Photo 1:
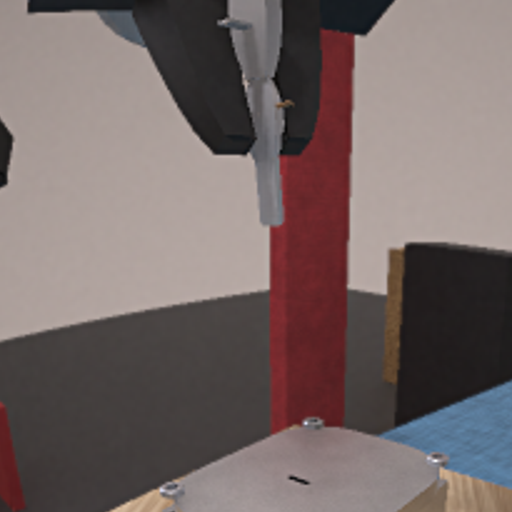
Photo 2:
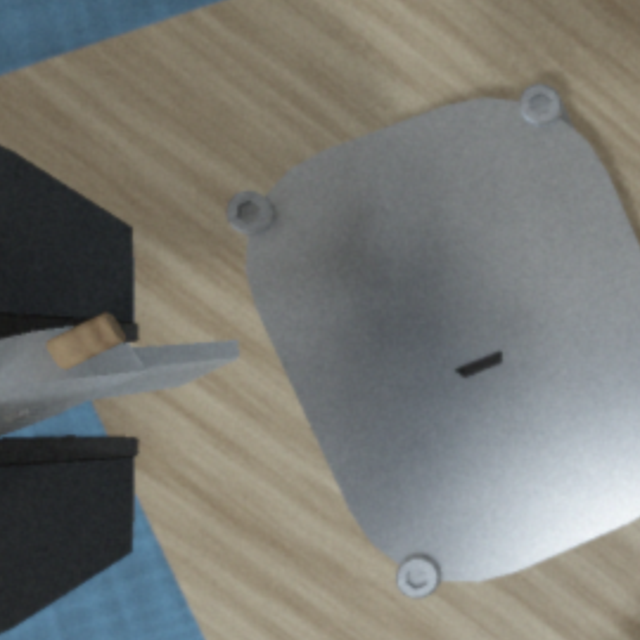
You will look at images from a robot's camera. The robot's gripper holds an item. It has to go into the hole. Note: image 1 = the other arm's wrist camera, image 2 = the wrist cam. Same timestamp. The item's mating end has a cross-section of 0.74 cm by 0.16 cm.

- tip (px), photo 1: [271, 225]
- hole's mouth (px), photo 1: [298, 480]
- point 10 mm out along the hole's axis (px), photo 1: [298, 446]
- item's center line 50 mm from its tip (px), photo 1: [257, 41]
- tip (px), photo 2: [211, 364]
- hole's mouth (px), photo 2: [480, 365]
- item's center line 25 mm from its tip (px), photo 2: [45, 383]
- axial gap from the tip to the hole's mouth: 68 mm
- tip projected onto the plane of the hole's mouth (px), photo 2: [396, 374]
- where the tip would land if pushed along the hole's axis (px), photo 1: [273, 464]
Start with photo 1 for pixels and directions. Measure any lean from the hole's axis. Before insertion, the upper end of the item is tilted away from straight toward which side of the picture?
Left
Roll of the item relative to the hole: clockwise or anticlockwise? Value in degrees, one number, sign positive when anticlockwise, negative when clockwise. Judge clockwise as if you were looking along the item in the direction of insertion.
+4
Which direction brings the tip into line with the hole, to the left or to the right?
right
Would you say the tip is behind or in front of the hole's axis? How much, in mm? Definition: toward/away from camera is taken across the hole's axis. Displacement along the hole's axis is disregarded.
behind, 11 mm
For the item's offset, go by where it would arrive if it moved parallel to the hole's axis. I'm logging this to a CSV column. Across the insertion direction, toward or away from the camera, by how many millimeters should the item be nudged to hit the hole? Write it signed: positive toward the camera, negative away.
11
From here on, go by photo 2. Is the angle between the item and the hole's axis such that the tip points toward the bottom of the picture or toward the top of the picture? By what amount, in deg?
up, 5°
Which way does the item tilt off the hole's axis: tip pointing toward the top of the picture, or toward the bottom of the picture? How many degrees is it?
up, 5°
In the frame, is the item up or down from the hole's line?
It's down from the line in the frame.
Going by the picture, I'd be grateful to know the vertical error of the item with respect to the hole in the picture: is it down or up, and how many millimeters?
Down, 2 mm
